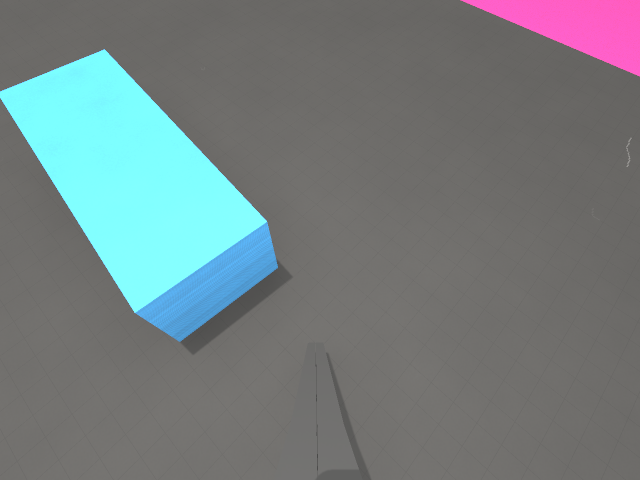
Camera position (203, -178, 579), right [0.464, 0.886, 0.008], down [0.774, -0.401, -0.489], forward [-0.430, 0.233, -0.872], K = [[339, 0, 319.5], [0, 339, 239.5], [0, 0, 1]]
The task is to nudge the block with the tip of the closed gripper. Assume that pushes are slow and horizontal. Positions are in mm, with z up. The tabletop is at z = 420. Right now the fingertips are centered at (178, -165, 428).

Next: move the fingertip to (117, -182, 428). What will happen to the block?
It slides along with almost no turn.

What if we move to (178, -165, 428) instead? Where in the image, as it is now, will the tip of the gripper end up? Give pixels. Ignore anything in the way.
(315, 353)

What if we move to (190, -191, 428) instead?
(273, 412)

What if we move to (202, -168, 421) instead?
(338, 414)

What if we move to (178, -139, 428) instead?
(368, 324)

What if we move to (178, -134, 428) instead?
(377, 319)
